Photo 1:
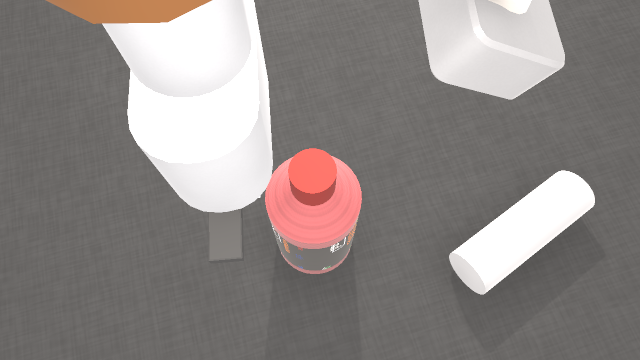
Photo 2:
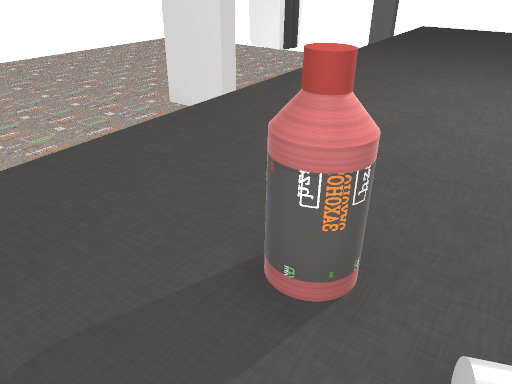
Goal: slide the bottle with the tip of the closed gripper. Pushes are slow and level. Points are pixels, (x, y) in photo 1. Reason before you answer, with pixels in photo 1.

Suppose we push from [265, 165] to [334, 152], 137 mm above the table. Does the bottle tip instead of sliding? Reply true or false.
Center of mass: [314, 215]
The push is 137 mm up, and the edge of the base is 32 mm past the center of mass.
Tipping takes table friction over about 0.2, and most tables have more.
Answer: true
